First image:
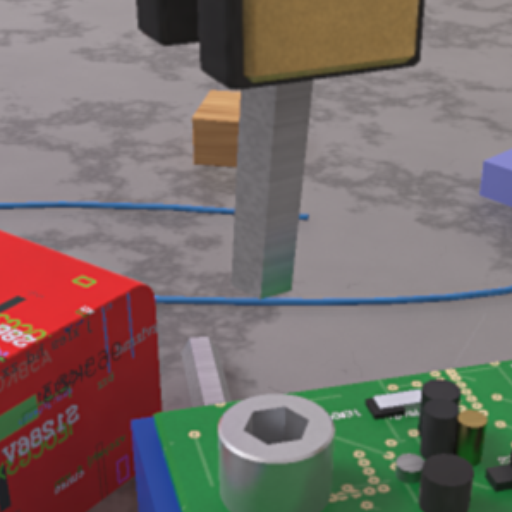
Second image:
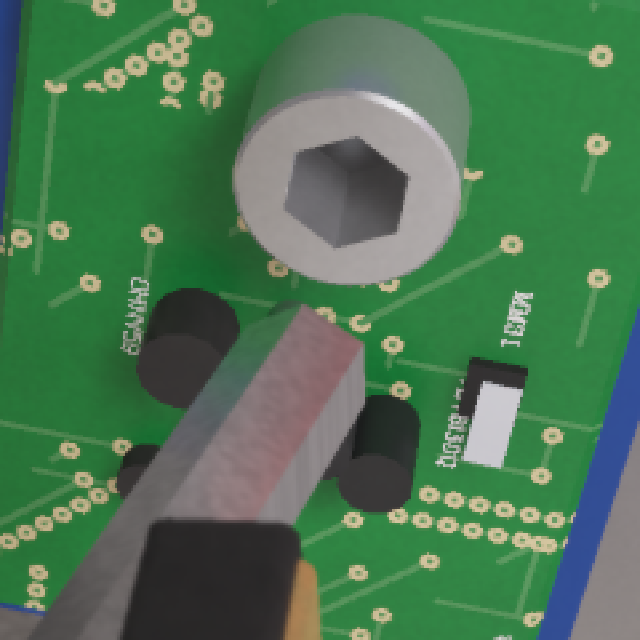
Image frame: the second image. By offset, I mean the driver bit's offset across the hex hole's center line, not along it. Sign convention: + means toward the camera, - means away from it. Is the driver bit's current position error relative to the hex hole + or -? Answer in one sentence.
The error is +.
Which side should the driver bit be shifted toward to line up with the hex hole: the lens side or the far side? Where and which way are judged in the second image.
the far side
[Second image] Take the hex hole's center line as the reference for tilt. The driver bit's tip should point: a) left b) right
a
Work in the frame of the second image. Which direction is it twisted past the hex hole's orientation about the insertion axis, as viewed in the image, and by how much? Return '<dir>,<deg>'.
counterclockwise,12.0
